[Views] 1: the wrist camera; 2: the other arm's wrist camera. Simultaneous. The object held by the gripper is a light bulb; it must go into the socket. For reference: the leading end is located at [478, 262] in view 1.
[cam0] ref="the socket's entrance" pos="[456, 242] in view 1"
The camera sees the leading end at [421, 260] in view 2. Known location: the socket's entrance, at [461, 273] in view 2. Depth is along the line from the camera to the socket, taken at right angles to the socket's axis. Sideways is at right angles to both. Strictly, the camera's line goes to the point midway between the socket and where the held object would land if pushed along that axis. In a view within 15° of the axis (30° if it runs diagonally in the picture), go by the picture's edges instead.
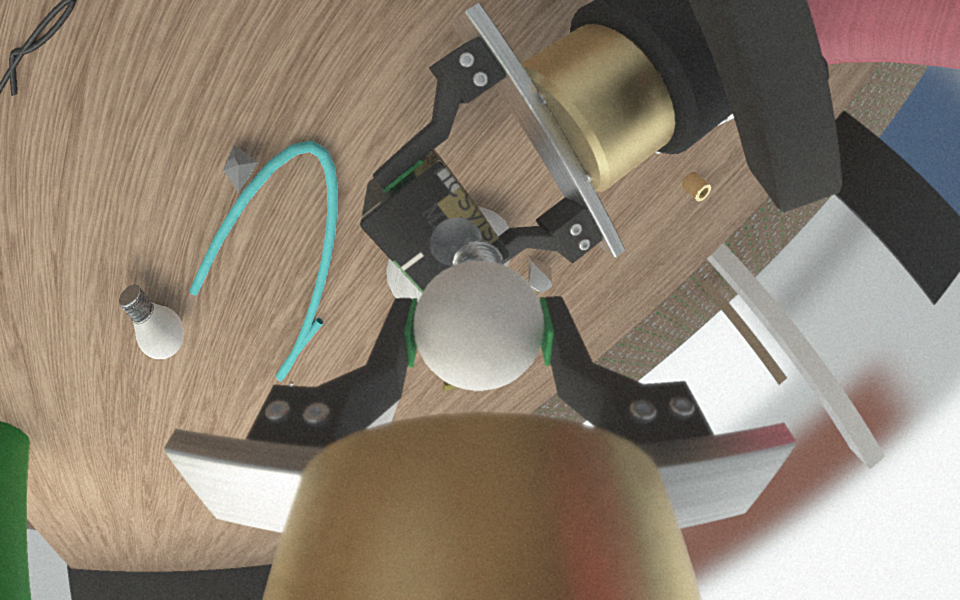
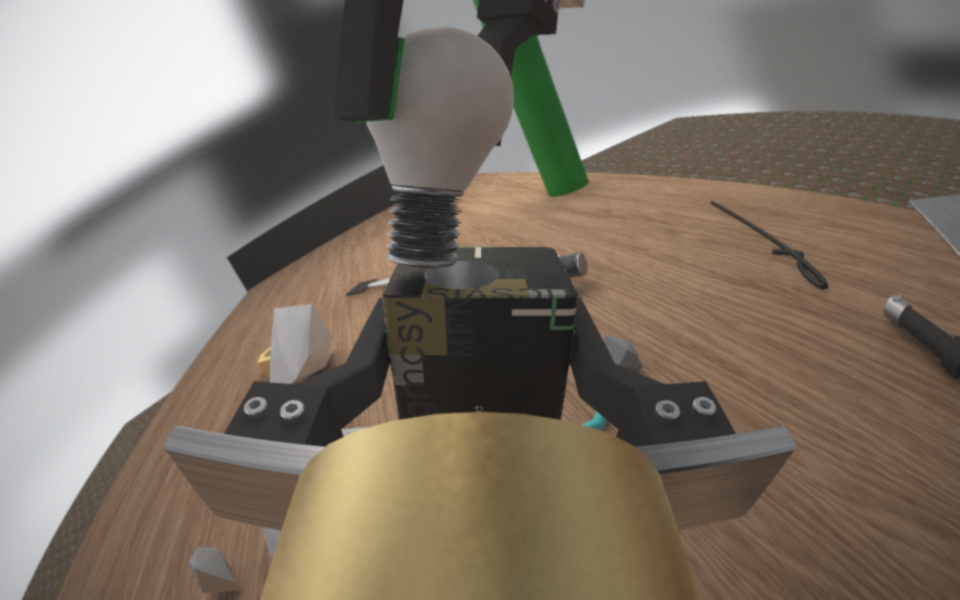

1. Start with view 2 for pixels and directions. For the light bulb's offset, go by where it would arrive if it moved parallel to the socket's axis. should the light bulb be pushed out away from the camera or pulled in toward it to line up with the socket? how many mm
pushed out away from the camera, 1.1 mm

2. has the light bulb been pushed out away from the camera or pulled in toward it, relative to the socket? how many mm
pulled in toward the camera, 1.1 mm

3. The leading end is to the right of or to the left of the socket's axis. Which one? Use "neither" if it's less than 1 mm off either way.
left

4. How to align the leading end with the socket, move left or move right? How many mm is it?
right, 9.2 mm

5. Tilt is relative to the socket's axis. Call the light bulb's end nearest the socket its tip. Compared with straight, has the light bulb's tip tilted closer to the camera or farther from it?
Closer to the camera.

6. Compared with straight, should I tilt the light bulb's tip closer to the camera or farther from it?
Farther from the camera.

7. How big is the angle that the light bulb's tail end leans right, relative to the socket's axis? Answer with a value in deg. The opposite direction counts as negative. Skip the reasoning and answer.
7
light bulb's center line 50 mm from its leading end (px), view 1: [479, 356]
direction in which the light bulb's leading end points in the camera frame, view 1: [-0.01, -0.51, 0.86]
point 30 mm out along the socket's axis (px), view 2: [459, 146]
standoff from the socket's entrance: 4.3 mm
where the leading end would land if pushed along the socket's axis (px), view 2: [422, 277]
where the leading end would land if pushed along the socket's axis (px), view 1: [475, 257]

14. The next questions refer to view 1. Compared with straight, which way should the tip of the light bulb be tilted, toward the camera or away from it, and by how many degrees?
Toward the camera, 4°
